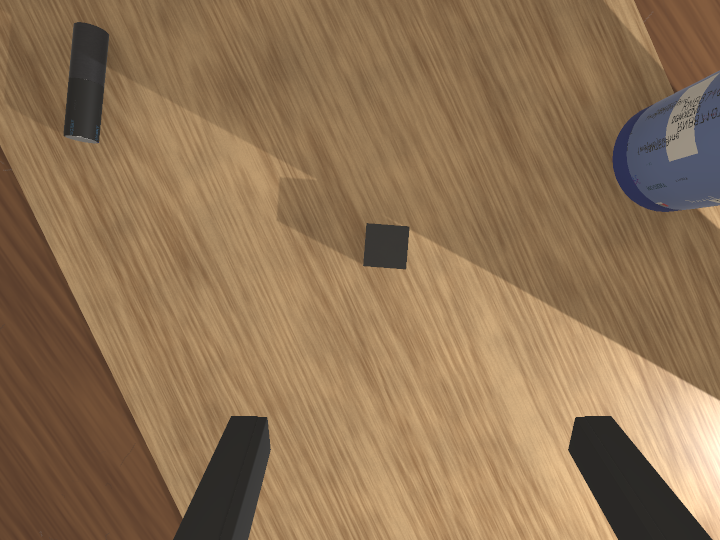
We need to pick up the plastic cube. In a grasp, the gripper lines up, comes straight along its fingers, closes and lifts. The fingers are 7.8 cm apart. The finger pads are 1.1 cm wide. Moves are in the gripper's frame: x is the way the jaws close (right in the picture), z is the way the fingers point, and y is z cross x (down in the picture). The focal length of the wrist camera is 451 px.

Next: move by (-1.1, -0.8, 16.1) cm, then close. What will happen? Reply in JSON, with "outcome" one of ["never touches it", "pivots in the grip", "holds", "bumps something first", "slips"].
{"outcome": "holds"}

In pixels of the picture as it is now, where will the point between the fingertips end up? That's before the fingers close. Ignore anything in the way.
(369, 224)
